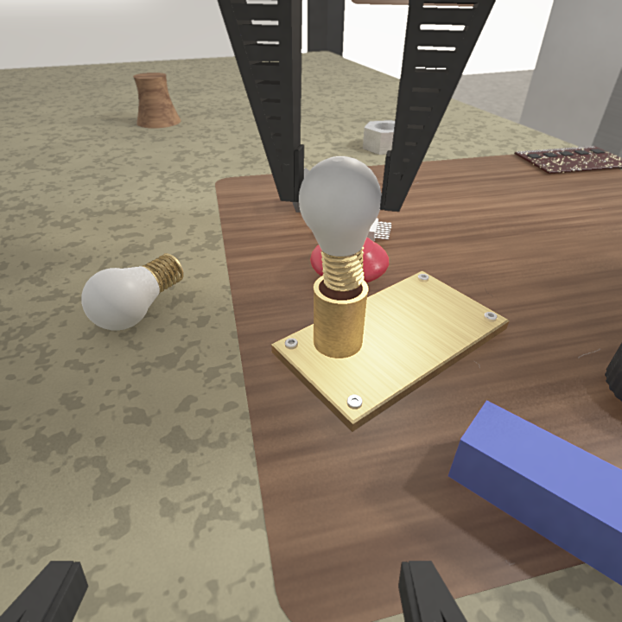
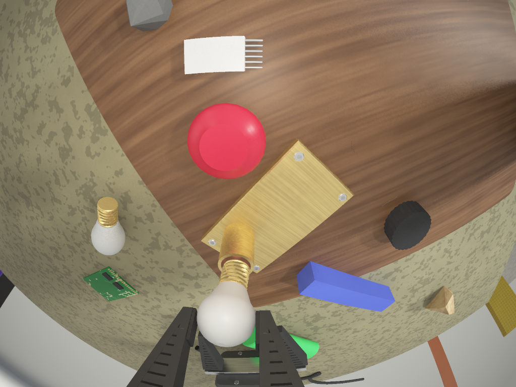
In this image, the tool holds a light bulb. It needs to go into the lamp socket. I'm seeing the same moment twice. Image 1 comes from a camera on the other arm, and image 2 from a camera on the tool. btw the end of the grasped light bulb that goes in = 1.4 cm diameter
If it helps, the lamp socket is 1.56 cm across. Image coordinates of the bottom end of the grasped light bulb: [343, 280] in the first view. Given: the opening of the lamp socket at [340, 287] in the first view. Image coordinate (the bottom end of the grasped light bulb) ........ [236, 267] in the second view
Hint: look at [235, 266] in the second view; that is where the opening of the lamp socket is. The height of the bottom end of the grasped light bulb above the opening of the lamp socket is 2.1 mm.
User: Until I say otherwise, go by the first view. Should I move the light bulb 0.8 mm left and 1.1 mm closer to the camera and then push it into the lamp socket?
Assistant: No. Tilt the light bulb's tail end 5° right, pivoting on its leading end. Then make that move, and guide it straight in.
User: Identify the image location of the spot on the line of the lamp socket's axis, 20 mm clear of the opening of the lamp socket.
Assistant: [343, 235]
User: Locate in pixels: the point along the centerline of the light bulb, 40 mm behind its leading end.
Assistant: [338, 166]
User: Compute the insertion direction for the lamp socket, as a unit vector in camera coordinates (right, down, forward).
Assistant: [0.00, 0.79, 0.62]
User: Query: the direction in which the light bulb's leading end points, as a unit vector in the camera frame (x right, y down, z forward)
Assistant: [0.08, 0.79, 0.61]
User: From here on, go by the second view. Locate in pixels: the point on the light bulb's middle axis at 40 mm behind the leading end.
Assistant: [222, 340]
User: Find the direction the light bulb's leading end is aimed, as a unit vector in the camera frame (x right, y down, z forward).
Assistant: [0.08, -0.51, 0.86]
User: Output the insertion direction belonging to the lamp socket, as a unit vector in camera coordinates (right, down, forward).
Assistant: [0.00, -0.50, 0.86]
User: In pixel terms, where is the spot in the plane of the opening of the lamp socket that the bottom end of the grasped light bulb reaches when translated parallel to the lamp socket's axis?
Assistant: [236, 264]
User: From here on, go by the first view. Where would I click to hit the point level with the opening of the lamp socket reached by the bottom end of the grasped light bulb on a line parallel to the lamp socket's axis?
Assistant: [343, 285]
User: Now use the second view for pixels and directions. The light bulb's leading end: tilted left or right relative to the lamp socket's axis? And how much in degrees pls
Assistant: right, 5°
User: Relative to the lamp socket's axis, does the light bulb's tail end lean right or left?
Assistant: left
